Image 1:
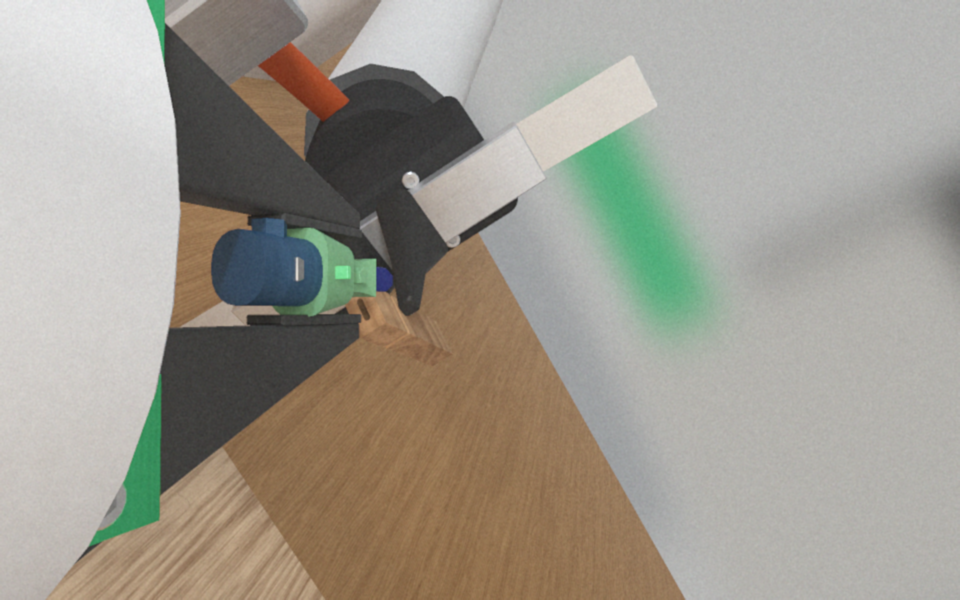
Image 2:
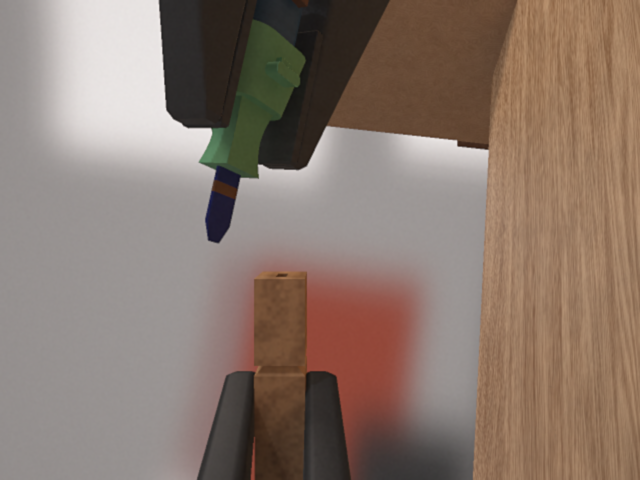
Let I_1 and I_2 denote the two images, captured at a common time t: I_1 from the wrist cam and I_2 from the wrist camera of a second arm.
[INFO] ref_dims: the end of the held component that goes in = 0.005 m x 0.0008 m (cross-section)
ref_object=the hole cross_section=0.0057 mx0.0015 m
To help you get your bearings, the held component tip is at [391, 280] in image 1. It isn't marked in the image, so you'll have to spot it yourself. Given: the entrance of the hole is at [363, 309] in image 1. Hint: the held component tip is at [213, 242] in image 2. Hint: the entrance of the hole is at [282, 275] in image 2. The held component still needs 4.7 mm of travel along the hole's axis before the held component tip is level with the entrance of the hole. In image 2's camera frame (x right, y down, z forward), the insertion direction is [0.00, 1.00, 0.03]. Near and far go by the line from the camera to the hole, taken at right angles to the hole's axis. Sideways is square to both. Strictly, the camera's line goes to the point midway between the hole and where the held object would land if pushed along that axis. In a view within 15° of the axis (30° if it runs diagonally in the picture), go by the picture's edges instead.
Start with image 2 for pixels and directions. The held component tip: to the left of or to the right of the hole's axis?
left
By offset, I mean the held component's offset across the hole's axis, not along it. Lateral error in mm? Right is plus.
-10 mm
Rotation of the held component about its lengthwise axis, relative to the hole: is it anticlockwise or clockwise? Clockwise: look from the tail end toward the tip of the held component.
clockwise
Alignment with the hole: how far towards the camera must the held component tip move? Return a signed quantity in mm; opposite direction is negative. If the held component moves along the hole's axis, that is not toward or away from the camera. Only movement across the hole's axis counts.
1
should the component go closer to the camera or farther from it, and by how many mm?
closer to the camera, 1 mm
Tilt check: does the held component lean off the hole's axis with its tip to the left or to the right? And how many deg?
left, 12.1°
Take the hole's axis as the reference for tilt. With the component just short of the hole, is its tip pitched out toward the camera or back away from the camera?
Out toward the camera
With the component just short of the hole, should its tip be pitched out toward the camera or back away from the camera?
Back away from the camera
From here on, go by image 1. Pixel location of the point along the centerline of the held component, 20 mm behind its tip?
[334, 275]
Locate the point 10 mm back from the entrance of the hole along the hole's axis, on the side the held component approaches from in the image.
[340, 298]
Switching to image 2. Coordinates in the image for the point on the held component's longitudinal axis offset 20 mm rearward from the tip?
[242, 109]
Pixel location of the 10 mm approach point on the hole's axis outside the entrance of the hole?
[282, 205]
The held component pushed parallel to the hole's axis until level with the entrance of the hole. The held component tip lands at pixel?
[213, 275]
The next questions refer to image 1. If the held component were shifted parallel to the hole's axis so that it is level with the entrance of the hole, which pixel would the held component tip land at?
[400, 286]
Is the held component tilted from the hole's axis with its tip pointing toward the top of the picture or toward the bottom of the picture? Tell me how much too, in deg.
up, 13.8°
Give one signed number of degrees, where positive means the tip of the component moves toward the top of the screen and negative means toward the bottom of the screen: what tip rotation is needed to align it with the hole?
-13.8
